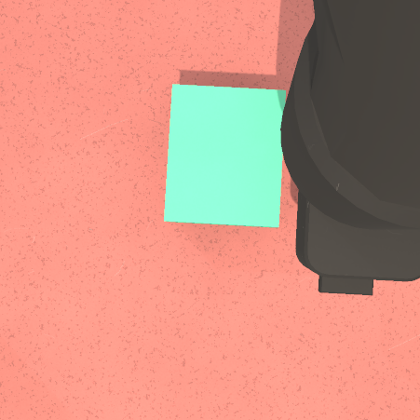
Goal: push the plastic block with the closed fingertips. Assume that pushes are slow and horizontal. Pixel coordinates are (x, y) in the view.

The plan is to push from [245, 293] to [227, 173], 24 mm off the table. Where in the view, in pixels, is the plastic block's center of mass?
[226, 160]

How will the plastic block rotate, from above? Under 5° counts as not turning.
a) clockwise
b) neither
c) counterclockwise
b
